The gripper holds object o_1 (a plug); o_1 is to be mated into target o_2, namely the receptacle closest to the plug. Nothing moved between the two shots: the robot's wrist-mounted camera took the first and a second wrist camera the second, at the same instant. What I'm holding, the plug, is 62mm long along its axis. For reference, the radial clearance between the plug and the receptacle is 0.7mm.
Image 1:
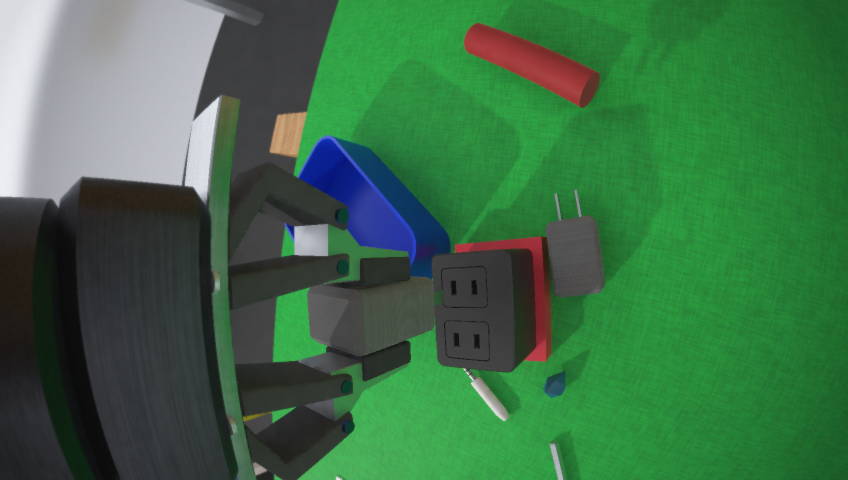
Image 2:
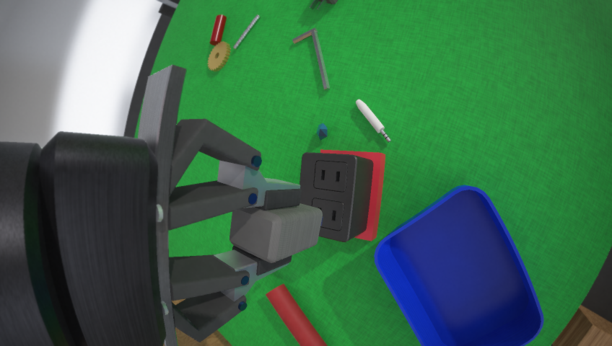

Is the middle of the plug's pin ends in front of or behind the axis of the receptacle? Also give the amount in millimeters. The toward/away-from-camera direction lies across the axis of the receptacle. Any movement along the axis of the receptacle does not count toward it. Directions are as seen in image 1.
3.9 mm behind
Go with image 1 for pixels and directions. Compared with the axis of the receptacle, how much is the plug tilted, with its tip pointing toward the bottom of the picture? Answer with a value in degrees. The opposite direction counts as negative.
-1
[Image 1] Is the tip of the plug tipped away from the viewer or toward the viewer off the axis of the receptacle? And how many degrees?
3° toward
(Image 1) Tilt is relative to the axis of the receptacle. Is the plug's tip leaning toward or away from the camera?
It's leaning toward the camera.
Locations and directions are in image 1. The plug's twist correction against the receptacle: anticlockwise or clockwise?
The twist correction is anticlockwise.
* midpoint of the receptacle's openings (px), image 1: (463, 287)
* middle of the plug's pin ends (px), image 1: (432, 294)
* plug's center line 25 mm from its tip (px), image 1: (398, 303)
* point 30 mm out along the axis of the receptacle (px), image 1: (434, 294)
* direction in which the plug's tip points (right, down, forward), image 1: [0.61, -0.03, 0.79]
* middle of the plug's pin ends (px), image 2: (313, 218)
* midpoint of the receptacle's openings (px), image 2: (326, 214)
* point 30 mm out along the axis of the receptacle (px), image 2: (305, 219)
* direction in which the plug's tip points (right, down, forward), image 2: [0.51, 0.04, 0.86]
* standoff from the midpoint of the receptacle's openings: 25.7 mm
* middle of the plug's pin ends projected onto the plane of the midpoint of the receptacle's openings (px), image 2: (330, 214)
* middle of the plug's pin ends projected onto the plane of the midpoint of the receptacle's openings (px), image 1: (457, 289)
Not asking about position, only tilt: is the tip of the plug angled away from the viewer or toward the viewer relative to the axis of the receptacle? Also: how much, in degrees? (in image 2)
3° away
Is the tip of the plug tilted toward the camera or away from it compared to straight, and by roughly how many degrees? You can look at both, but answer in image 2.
Away from the camera, 3°
